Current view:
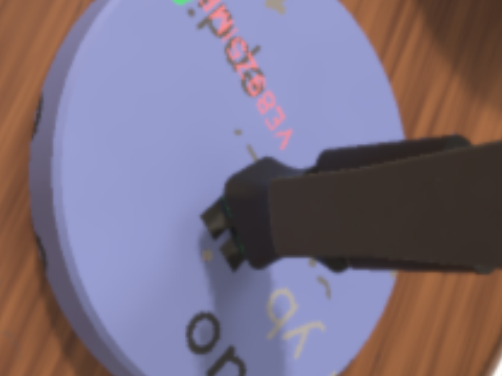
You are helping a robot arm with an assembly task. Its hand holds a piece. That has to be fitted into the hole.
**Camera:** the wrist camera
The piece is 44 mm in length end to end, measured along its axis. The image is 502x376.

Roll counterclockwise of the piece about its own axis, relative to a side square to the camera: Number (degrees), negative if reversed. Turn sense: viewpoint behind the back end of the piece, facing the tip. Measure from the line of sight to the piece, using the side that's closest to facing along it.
23.0

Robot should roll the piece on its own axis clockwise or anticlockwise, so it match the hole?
anticlockwise

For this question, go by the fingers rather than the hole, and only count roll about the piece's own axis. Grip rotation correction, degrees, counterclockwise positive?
-18.7°

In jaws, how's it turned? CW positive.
-18.7°

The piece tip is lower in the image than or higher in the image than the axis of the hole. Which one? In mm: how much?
Higher, 2 mm

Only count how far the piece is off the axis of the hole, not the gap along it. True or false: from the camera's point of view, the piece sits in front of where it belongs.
True

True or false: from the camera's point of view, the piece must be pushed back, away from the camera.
True
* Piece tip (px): (242, 214)
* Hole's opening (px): (238, 223)
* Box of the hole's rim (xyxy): [200, 178, 273, 268]
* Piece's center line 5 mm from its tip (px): (262, 213)
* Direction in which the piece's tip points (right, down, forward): [-0.49, -0.01, 0.87]
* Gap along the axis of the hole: 2 mm
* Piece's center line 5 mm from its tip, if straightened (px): (263, 212)
